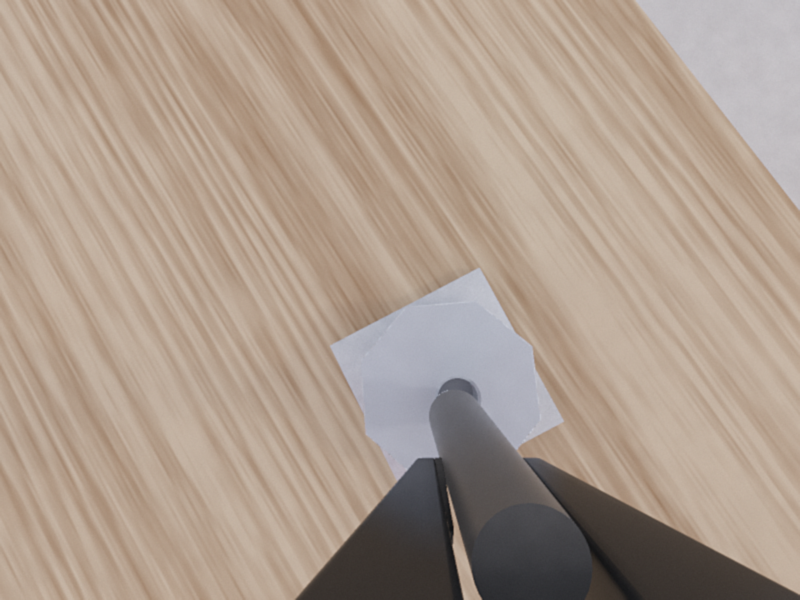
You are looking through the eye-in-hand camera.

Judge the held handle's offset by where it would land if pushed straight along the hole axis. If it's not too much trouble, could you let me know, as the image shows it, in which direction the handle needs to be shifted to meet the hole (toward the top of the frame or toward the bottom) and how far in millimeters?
Toward the top of the frame, 3.1 mm

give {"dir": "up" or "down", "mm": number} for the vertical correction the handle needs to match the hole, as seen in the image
{"dir": "up", "mm": 3.1}

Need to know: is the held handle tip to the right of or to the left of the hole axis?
left

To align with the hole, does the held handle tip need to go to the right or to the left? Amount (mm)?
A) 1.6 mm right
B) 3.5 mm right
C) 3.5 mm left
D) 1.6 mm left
B

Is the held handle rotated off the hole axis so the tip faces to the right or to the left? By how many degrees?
0°

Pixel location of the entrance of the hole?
(458, 399)

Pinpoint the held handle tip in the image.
(451, 408)

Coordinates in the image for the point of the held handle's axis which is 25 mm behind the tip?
(460, 427)

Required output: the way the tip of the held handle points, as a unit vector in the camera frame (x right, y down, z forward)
[0.02, 0.07, 1.00]

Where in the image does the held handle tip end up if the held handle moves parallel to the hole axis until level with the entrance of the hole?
(450, 406)
